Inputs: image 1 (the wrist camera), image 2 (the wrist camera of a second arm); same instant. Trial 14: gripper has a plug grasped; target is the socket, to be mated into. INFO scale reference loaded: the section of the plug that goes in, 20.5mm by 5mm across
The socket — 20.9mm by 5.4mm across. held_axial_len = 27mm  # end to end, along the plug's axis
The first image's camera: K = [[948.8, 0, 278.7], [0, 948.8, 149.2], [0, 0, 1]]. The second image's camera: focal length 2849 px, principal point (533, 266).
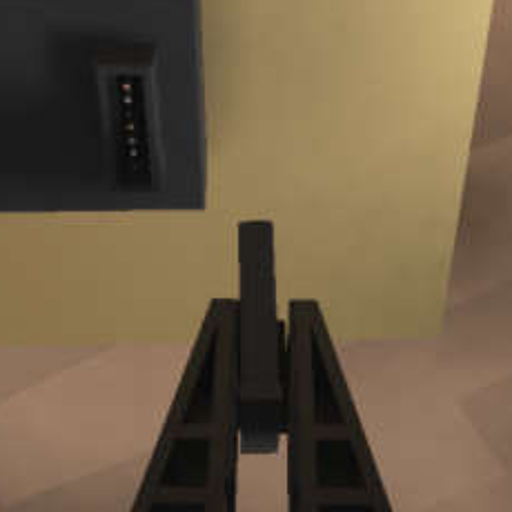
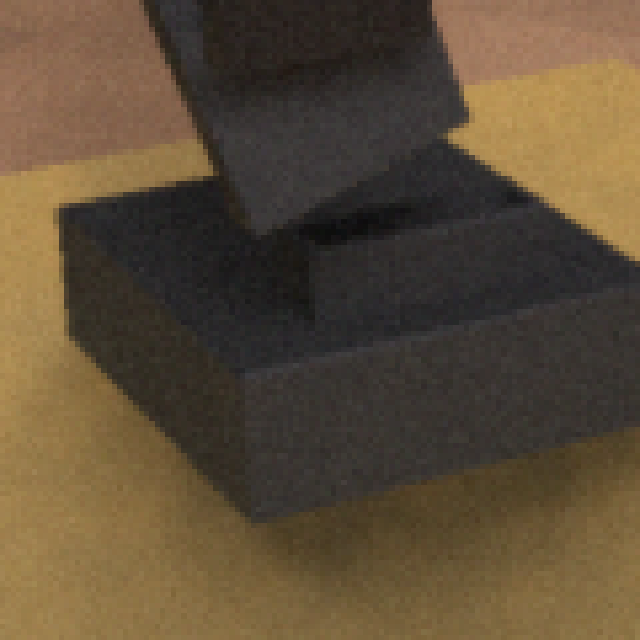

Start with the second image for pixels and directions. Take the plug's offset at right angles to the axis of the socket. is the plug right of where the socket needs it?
no

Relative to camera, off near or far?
Near

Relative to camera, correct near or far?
Far

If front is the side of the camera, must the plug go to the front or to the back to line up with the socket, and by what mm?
To the back, 23 mm.

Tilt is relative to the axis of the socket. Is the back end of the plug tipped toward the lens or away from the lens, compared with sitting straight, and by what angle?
Toward the lens, 8°

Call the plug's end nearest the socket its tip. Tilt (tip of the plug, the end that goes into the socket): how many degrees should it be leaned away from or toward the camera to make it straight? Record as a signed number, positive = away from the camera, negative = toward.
-8°

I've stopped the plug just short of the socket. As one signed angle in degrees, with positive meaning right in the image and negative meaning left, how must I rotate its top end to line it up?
17°

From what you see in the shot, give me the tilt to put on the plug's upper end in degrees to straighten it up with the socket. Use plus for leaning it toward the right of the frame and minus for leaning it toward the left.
17°

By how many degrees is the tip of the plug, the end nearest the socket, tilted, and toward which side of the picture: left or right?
17° to the right
